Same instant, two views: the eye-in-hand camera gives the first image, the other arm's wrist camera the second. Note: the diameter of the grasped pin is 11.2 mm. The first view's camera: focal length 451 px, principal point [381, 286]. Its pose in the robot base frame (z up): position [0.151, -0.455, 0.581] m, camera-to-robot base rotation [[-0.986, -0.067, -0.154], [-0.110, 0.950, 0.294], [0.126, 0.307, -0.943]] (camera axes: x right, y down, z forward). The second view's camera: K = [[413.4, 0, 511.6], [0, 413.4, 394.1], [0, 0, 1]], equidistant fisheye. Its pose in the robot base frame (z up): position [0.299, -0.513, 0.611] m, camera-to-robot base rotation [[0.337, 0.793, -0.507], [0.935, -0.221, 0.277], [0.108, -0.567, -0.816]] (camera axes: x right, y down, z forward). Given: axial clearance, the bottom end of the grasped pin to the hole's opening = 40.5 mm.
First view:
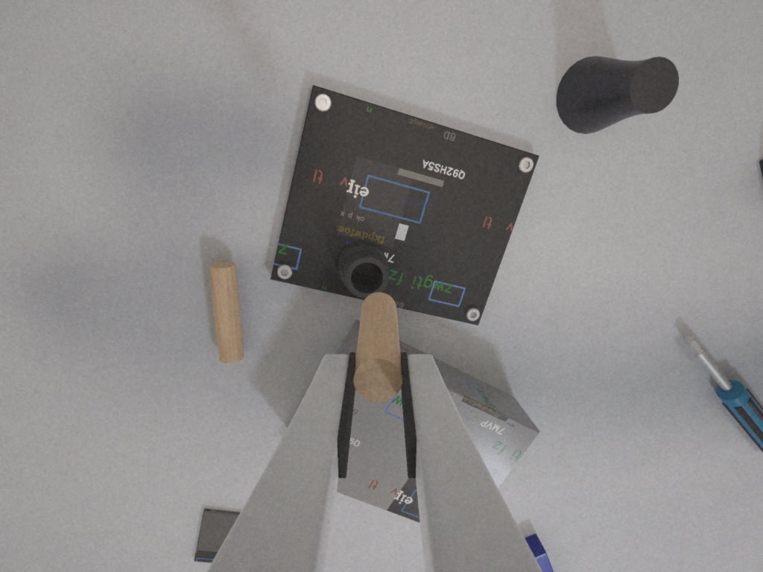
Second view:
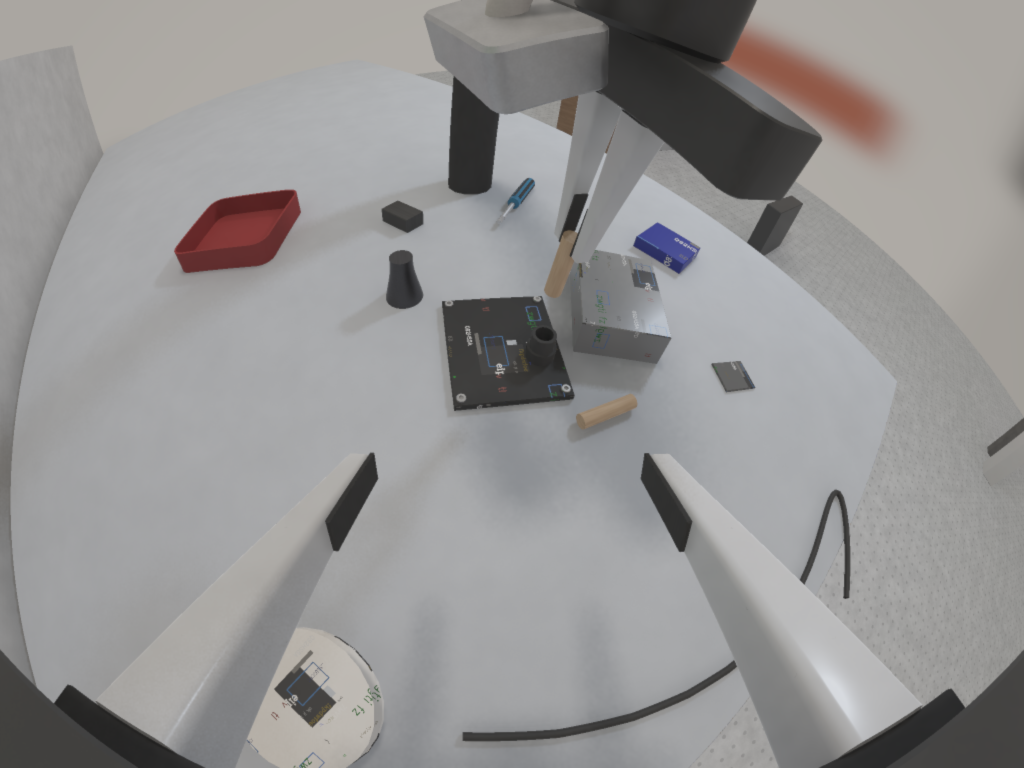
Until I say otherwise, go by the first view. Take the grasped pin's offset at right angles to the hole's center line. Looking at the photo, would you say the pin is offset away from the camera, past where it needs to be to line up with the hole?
No
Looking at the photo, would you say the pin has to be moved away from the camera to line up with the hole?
Yes
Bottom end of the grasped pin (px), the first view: [379, 308]
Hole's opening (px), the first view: [367, 278]
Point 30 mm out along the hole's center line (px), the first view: [375, 303]
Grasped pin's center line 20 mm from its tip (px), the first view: [378, 334]
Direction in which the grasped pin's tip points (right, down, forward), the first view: [0.00, -0.32, 0.95]
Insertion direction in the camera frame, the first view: [-0.13, -0.31, 0.94]
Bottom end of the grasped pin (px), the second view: [552, 291]
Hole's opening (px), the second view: [544, 334]
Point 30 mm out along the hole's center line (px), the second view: [552, 302]
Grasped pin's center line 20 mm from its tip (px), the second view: [560, 268]
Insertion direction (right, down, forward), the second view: [-0.11, 0.57, 0.82]
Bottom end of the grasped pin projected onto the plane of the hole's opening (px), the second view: [542, 334]
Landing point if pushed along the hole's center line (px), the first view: [367, 273]
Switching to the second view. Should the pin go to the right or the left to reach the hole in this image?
The right
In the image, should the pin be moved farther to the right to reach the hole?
Yes
